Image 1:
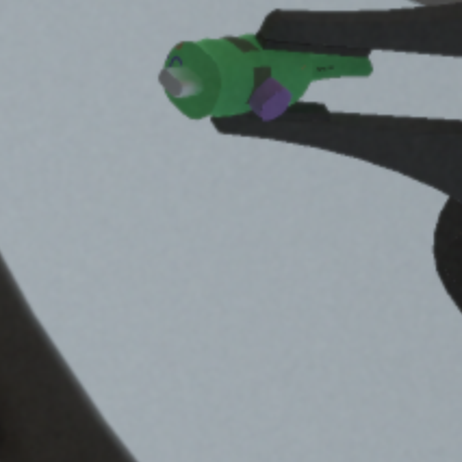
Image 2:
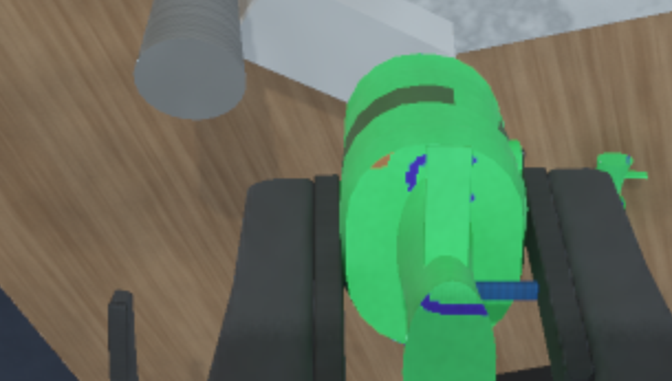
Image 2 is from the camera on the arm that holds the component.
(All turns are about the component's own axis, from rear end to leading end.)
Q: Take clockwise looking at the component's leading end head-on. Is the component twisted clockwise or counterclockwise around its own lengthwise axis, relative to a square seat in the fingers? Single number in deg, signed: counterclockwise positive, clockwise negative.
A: 3
